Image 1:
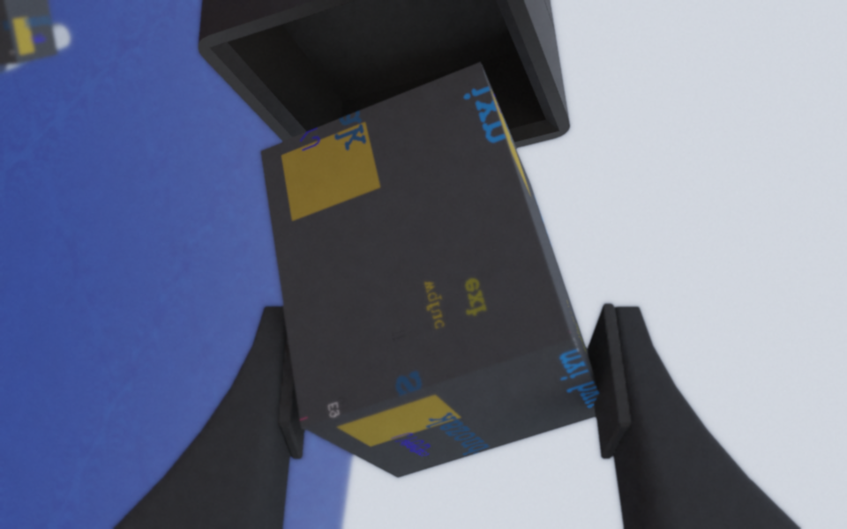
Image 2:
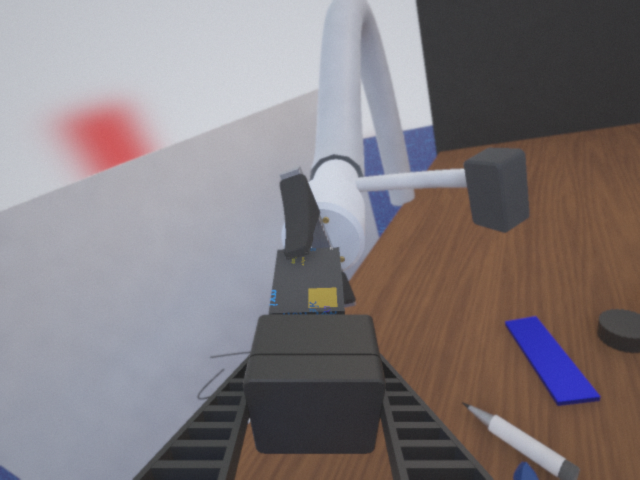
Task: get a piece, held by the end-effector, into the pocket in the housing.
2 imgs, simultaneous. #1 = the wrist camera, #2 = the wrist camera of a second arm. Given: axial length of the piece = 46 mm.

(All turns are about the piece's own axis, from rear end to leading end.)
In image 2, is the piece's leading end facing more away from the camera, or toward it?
Toward
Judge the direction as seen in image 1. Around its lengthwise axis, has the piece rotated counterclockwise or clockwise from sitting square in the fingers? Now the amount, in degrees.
19 degrees counterclockwise
